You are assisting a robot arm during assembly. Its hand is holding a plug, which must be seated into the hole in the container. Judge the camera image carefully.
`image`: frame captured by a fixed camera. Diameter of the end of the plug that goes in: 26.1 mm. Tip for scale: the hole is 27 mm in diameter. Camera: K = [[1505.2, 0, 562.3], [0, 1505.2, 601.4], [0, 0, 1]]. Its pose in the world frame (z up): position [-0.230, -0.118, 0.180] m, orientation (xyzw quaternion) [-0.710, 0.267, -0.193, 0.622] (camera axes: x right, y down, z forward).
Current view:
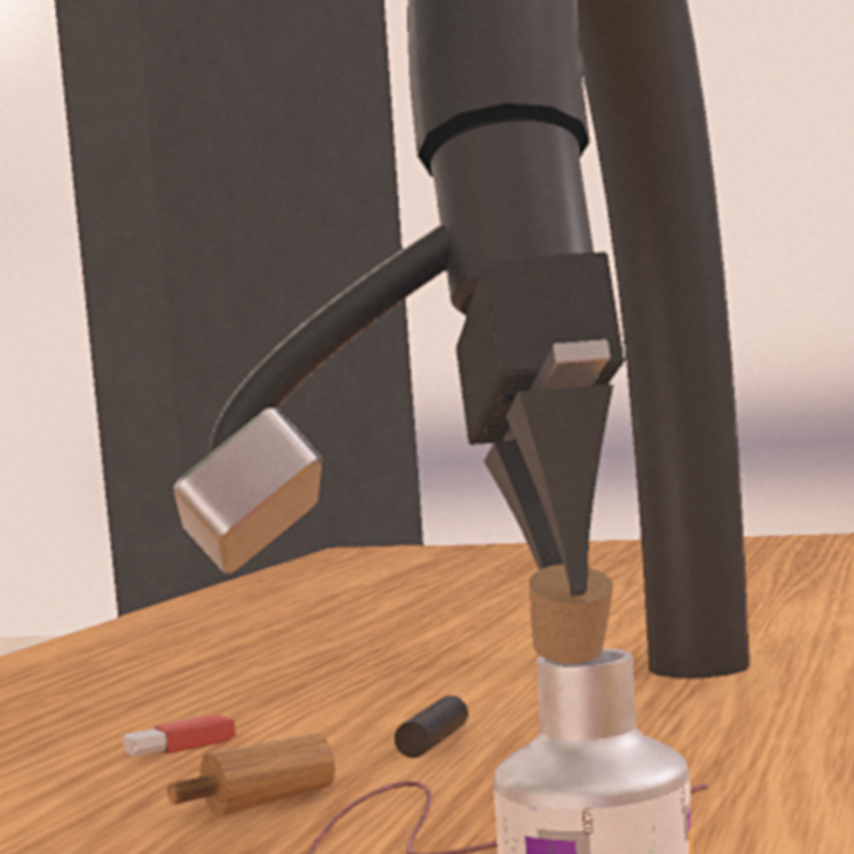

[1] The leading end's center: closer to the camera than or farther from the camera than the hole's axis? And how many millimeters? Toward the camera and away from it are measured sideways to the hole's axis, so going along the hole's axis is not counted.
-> Unclear from this view: somewhere between 8.0 mm closer and 5.0 mm farther. I'd look again from closer, or from another side.

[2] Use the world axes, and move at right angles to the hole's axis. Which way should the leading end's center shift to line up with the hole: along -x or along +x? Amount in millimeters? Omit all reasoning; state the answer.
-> +x, 7.2 mm

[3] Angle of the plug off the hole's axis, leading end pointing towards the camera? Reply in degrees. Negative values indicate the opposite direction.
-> -19

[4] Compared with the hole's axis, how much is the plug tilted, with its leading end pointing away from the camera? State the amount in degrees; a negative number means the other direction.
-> 19

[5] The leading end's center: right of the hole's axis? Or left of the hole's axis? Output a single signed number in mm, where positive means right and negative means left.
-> -5.3

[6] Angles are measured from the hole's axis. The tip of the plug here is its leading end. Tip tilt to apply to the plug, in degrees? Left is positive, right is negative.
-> -6°

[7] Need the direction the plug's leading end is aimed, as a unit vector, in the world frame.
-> [0.13, 0.32, -0.94]

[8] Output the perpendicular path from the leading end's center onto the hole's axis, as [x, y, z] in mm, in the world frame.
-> [7.2, 0.5, 0.0]

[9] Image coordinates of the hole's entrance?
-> (584, 657)

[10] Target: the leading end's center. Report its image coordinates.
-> (567, 646)

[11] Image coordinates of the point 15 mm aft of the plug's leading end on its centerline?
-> (569, 606)

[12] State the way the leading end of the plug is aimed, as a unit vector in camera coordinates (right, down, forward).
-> [-0.04, 0.88, 0.47]

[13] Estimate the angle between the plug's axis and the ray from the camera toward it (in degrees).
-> 60°

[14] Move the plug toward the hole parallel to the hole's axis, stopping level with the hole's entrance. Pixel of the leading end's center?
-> (568, 661)
